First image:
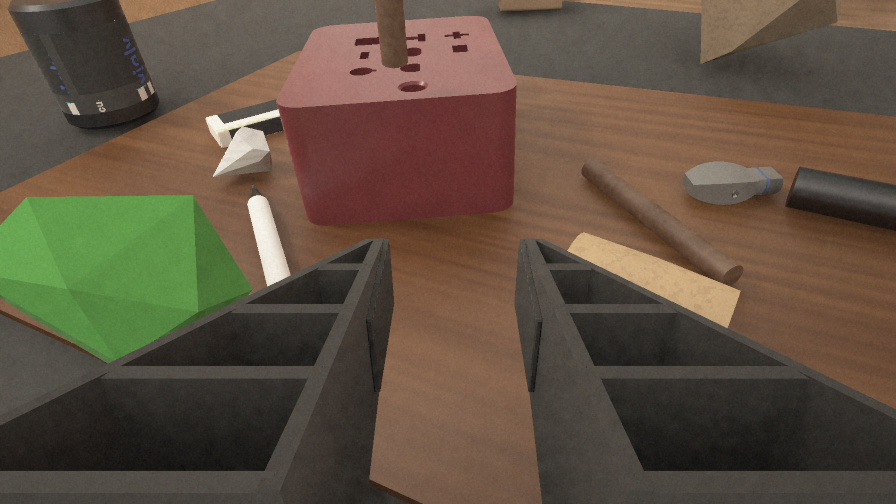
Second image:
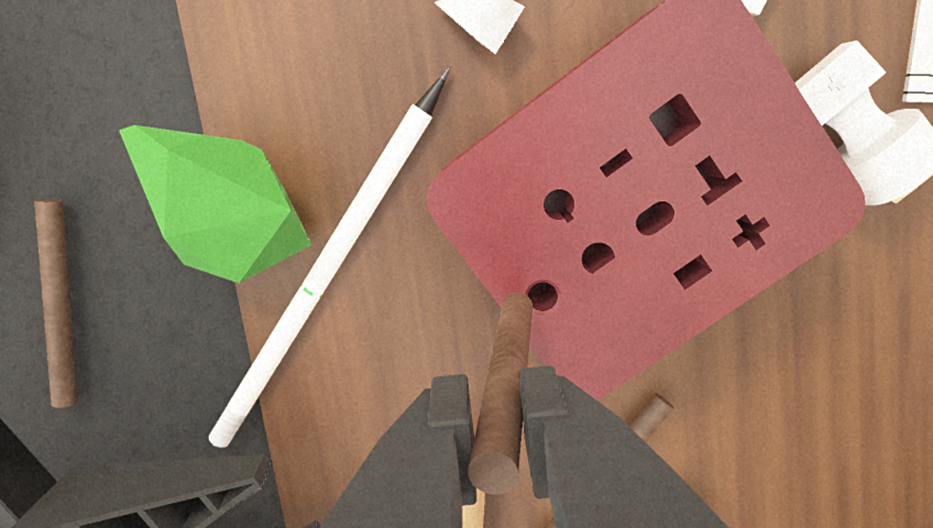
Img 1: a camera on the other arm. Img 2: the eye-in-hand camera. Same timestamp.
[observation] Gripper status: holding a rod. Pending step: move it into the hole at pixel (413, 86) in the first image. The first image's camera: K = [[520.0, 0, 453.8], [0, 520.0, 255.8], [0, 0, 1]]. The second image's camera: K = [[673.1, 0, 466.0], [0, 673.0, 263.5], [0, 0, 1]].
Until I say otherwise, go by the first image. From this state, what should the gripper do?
Swing the rod's rear end 8 degrees further from the camera, pivoting on its leading end. Move the rod 5 mm to the right and 5 mm further from the camera. Then push it straight in.
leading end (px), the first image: (394, 62)
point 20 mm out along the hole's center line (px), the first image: (406, 17)
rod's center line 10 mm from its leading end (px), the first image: (391, 27)
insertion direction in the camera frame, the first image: [0.05, 0.78, 0.62]
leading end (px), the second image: (517, 307)
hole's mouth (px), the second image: (543, 297)
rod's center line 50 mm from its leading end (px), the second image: (502, 410)
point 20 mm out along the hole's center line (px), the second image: (550, 319)
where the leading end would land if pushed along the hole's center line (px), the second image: (515, 297)
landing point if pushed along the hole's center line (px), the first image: (398, 94)
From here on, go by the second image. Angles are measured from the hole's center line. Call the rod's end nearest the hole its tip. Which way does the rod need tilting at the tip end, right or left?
Left
